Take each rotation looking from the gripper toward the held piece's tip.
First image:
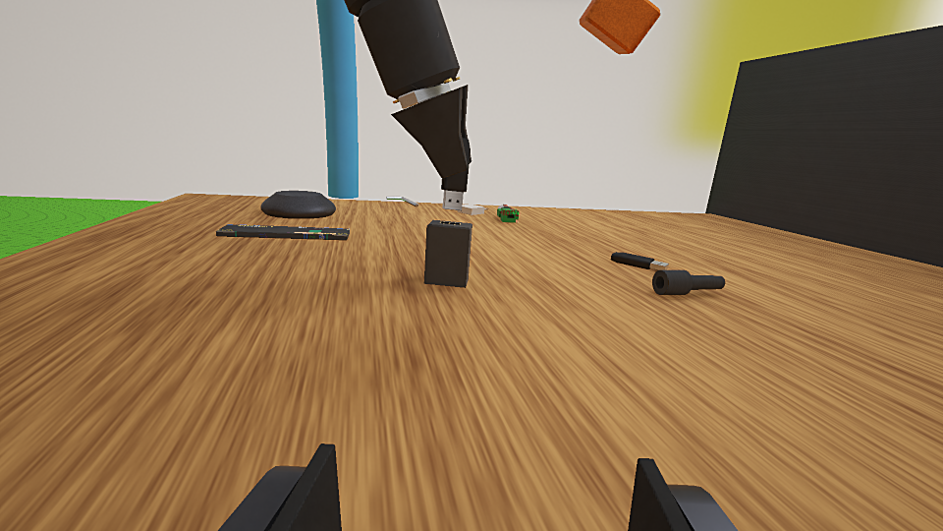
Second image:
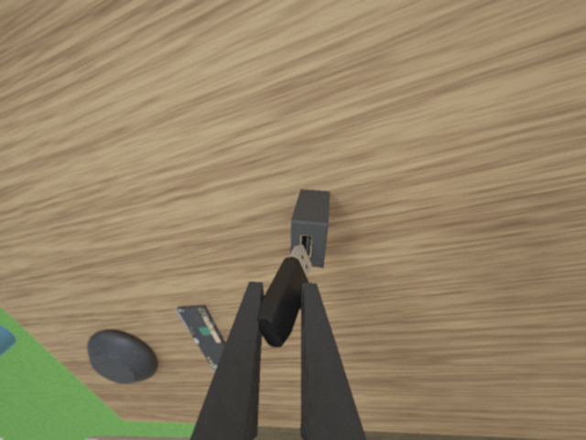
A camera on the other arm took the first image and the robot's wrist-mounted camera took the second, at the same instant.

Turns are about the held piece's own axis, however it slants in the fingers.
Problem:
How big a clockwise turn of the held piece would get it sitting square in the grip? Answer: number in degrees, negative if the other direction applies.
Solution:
+26

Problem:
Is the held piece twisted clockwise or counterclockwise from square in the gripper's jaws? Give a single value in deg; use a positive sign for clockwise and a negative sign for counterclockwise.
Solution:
-26
